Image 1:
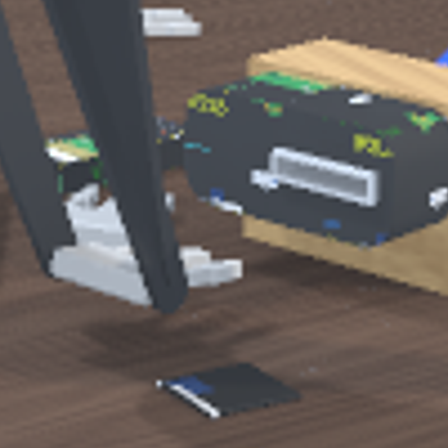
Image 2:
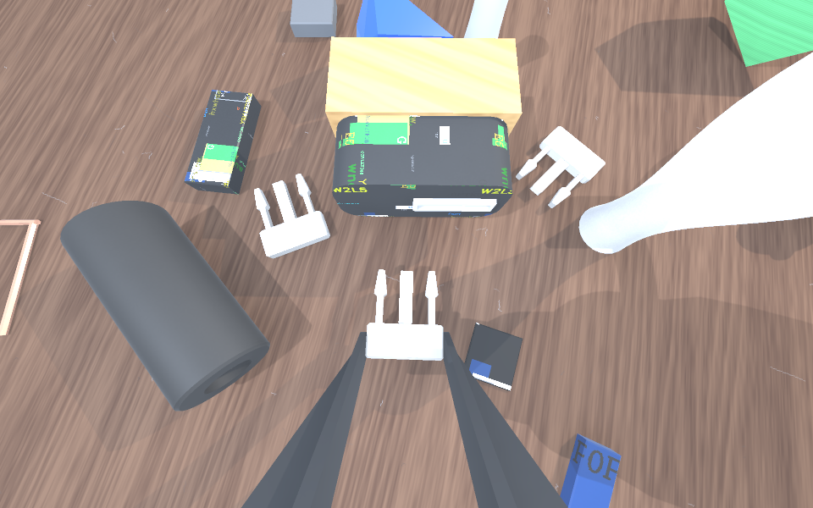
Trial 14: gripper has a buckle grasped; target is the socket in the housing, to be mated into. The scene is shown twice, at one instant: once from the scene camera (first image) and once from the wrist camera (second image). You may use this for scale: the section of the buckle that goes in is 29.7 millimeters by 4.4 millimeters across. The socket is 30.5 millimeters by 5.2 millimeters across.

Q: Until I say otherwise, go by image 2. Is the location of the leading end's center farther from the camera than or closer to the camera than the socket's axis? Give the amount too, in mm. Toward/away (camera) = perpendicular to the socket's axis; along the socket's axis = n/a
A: 19 mm farther
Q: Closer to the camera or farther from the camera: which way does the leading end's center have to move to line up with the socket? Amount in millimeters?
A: 19 mm closer
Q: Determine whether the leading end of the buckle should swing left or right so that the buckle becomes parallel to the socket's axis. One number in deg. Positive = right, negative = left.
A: -0.7
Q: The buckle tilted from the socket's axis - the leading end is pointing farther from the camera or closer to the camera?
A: farther
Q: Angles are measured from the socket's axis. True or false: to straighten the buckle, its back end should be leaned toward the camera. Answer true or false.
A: false
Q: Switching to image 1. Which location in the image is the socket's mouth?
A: [321, 177]
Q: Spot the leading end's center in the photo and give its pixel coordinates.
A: [203, 257]
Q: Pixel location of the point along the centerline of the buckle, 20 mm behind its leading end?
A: [151, 267]
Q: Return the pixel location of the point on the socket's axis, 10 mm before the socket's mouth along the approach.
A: [297, 185]
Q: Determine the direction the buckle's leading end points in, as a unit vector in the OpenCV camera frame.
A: [0.58, -0.16, 0.80]
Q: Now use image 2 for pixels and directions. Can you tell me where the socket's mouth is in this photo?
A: [453, 207]
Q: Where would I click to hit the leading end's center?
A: [406, 271]
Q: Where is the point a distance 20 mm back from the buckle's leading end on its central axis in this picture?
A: [405, 314]
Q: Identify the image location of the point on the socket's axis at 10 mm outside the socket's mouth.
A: [454, 230]
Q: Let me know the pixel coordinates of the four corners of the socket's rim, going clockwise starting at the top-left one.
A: [417, 205], [491, 205], [487, 210], [416, 209]
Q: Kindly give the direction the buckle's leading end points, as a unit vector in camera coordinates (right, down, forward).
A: [0.03, -0.95, 0.31]
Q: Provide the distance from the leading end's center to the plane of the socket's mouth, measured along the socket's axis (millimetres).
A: 24
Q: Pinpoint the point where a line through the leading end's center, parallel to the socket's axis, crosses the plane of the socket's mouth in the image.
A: [407, 223]
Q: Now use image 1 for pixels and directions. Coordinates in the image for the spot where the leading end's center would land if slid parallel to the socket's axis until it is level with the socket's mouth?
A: [261, 237]
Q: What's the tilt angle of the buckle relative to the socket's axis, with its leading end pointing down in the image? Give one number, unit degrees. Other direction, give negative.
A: 6.0
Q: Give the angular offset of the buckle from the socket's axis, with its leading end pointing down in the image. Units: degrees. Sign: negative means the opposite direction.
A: 6.0
